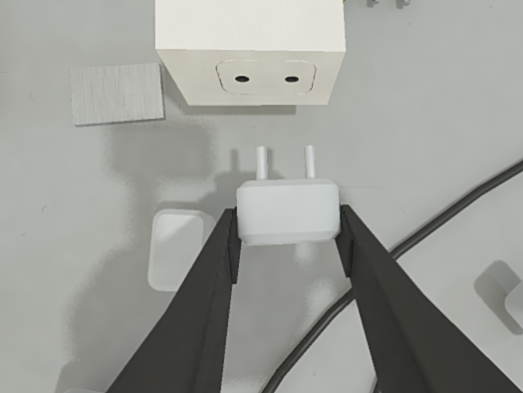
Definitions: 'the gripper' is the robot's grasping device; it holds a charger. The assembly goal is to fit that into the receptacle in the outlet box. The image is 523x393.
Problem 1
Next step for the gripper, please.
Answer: Shift the charger 6.1 mm left and 4.2 mm to the near side. Then slide it straight in.
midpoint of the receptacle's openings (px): (267, 79)
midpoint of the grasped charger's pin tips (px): (285, 146)
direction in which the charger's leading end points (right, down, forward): [-0.05, -0.99, 0.13]
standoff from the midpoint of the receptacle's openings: 25.6 mm
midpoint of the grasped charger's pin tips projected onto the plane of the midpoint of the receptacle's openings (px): (283, 84)
